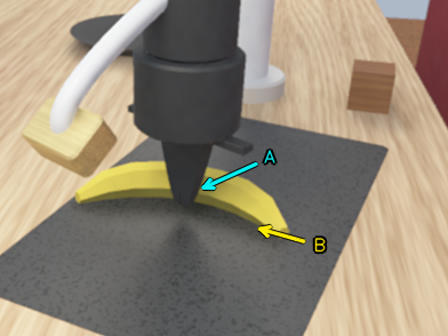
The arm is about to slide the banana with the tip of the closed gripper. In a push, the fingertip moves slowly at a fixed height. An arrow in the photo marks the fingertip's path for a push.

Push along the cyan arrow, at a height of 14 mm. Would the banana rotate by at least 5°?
Yes
